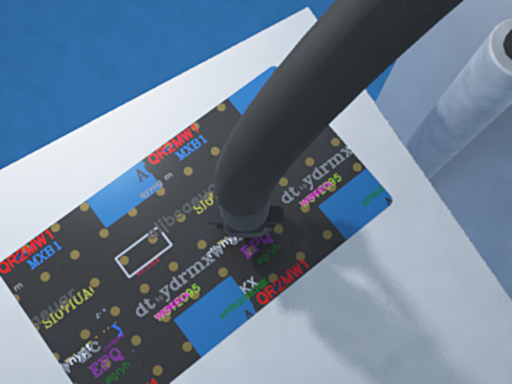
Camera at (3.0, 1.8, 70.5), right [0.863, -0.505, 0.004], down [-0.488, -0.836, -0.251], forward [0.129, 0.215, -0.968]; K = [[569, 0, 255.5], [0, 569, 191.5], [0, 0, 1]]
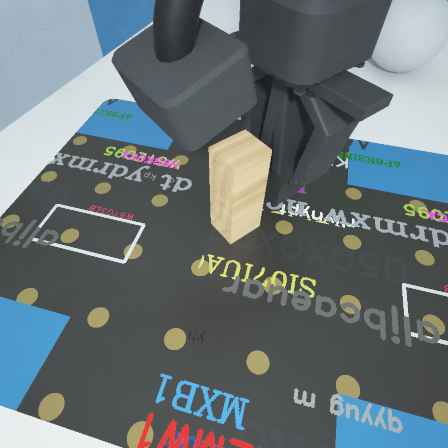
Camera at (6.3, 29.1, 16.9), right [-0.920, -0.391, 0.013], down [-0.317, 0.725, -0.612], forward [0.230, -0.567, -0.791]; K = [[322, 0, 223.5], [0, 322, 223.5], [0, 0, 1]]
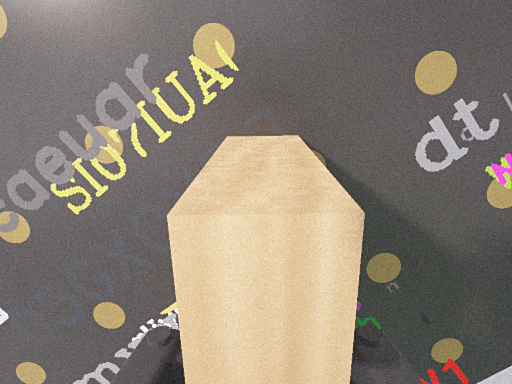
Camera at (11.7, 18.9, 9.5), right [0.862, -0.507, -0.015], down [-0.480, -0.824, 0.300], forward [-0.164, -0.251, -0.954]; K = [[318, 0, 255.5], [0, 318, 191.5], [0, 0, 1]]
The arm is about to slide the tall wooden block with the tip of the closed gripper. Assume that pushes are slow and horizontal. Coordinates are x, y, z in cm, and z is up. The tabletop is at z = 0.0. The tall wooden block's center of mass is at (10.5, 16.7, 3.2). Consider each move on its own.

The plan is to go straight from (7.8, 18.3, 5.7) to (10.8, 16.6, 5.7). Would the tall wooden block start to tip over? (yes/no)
yes

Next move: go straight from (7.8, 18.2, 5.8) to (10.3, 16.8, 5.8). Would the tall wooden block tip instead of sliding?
Yes.
